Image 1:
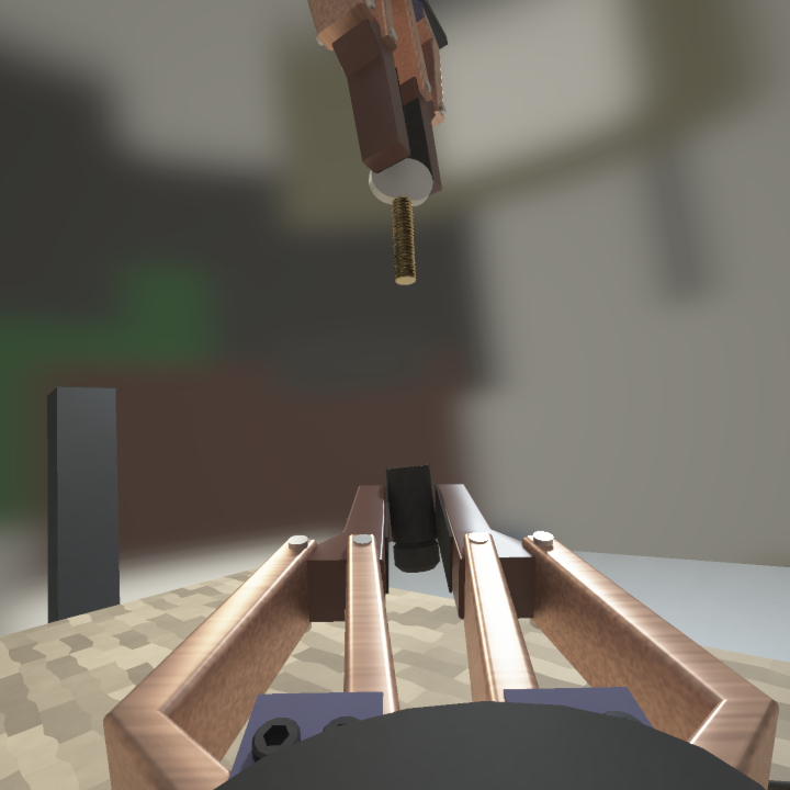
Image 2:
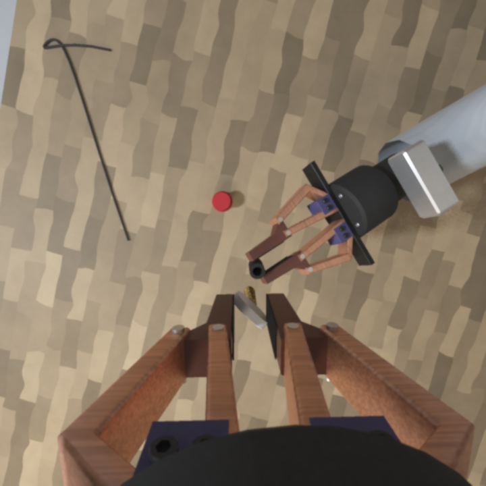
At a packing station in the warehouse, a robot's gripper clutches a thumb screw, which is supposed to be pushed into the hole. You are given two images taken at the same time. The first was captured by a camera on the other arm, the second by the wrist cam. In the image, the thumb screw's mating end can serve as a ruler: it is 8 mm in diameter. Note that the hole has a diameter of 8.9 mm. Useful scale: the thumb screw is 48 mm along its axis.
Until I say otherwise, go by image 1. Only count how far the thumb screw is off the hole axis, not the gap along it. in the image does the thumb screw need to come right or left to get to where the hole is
left
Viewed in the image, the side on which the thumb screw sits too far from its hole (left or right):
Right
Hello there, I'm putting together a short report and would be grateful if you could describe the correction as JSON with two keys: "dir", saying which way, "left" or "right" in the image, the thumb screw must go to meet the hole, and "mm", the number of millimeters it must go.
{"dir": "left", "mm": 6}
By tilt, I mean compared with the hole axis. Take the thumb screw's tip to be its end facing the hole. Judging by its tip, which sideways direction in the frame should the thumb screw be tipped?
Right
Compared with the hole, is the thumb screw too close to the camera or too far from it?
Too far
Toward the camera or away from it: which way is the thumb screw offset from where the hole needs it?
Away
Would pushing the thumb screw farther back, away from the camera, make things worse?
Yes
